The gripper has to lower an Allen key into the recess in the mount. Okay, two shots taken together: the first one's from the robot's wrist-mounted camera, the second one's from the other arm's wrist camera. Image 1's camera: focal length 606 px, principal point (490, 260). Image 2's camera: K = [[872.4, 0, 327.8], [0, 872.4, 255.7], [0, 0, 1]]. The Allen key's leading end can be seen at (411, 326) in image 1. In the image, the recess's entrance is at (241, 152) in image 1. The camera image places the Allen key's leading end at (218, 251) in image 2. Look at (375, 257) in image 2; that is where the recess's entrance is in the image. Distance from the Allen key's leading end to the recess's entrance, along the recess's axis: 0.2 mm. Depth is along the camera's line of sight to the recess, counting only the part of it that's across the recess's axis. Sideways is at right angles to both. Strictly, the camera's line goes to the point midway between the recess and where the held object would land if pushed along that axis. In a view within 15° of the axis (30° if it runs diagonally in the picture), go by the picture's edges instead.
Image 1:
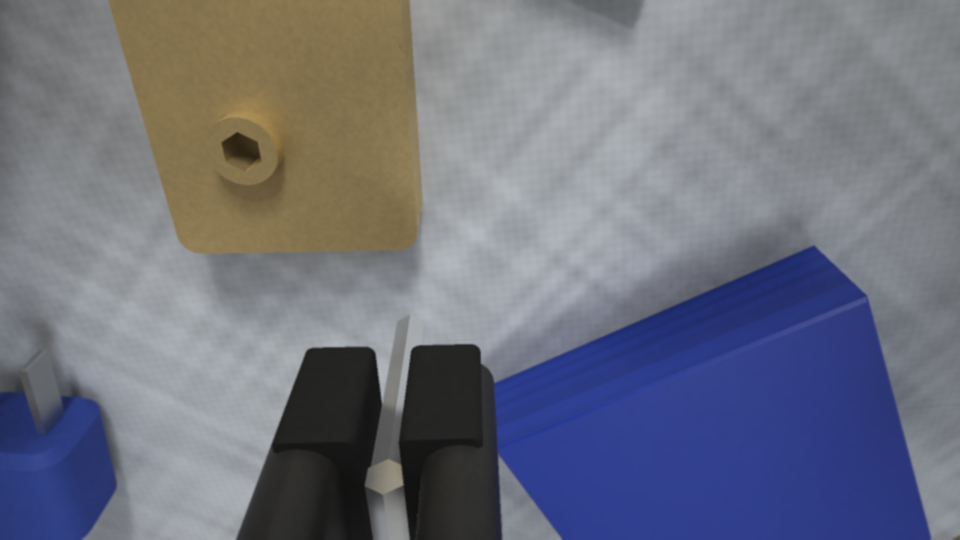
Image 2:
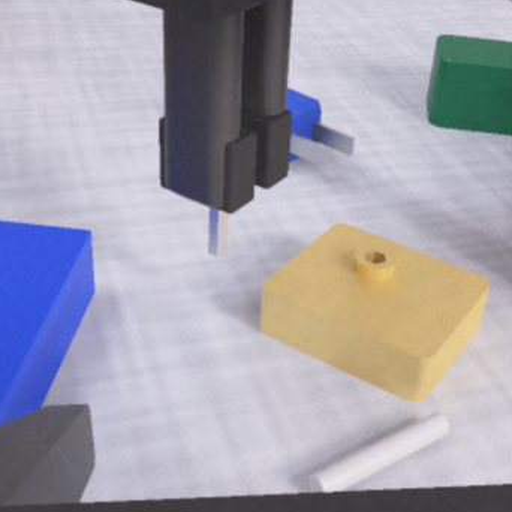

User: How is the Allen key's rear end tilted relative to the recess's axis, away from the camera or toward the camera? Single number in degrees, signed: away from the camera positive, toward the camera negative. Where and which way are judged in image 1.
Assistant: 0
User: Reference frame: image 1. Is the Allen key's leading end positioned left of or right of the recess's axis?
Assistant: right
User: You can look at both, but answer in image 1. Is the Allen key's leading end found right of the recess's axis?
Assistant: yes
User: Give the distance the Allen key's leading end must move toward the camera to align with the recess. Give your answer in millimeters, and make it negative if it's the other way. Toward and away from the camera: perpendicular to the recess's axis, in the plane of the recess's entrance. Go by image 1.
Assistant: 18.2
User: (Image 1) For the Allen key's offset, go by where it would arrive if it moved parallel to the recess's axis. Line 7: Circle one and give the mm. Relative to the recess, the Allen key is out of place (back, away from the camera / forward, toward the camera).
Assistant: Back, away from the camera, 18.2 mm
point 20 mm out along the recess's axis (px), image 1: (185, 209)
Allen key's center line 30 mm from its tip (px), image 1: (392, 461)
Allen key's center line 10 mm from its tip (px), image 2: (219, 217)
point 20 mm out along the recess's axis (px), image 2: (385, 187)
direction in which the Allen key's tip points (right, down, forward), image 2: [-0.10, 0.83, 0.55]
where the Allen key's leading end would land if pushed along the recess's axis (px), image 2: (218, 252)
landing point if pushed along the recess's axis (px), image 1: (411, 325)
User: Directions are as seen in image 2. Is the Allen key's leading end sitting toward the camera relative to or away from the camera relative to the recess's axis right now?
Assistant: toward
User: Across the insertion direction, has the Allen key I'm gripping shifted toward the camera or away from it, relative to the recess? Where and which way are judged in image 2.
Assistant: It has shifted toward the camera.
